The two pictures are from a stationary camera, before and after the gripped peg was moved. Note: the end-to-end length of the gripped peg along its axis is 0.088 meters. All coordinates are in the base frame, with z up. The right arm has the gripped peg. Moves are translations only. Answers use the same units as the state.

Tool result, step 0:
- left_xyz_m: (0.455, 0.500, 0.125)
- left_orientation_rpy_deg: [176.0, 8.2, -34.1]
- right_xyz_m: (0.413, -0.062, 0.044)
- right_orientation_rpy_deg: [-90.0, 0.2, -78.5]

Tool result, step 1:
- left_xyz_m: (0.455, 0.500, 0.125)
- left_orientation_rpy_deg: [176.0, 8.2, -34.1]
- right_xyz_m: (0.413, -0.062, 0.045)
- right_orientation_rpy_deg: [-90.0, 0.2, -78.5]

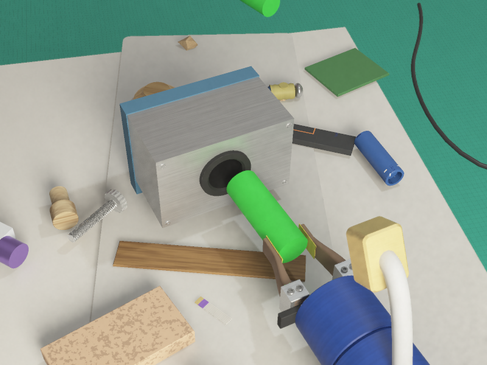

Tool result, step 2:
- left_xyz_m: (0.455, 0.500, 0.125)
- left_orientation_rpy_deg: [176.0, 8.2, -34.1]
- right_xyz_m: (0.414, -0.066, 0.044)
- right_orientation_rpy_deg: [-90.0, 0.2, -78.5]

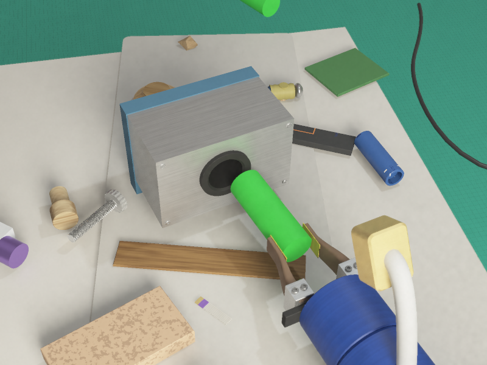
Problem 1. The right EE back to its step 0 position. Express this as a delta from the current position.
(-0.001, 0.004, 0.000)
